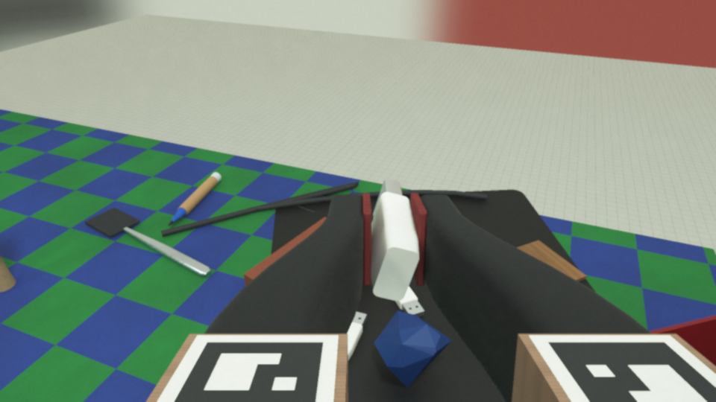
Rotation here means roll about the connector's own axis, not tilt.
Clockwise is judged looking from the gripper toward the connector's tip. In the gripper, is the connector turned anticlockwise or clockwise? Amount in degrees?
16° clockwise

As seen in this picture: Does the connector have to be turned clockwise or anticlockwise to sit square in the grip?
Anticlockwise

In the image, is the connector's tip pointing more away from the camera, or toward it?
Away
